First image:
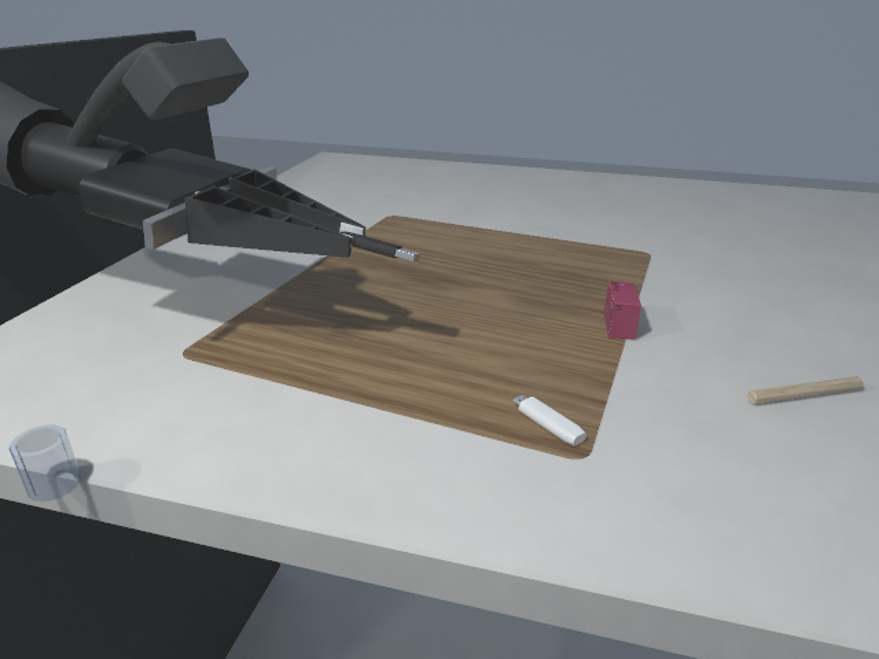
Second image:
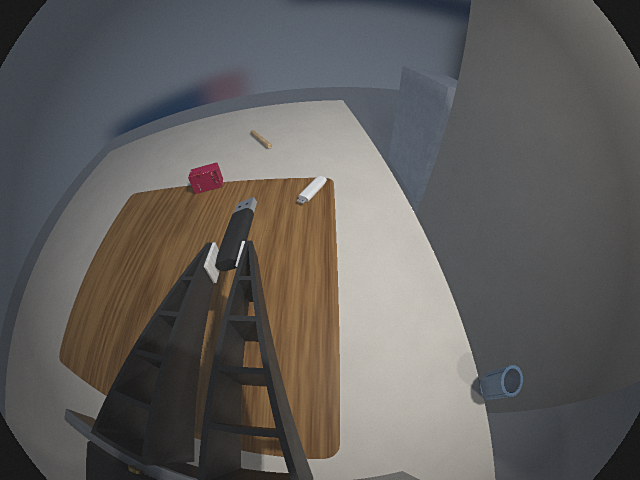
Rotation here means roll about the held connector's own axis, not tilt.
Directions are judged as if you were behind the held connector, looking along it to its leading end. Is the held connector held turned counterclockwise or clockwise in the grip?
counterclockwise
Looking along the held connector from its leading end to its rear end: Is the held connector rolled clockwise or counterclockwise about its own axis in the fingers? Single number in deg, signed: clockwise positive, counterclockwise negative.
19
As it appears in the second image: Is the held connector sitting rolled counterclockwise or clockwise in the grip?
counterclockwise
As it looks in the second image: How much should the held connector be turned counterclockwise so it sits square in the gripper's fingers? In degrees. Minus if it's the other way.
-19
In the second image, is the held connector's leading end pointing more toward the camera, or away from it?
away
